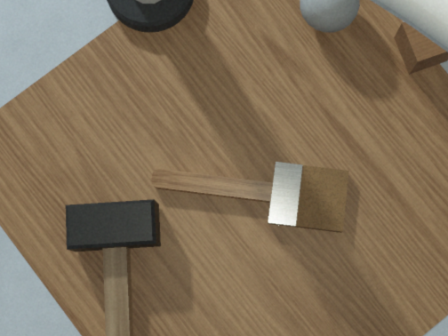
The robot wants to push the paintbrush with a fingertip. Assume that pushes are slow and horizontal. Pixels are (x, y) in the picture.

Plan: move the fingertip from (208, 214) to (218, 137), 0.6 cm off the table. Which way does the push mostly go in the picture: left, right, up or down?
up

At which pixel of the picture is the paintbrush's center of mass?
(273, 192)

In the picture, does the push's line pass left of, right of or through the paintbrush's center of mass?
Left of it

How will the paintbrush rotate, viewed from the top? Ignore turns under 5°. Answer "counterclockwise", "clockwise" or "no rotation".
clockwise
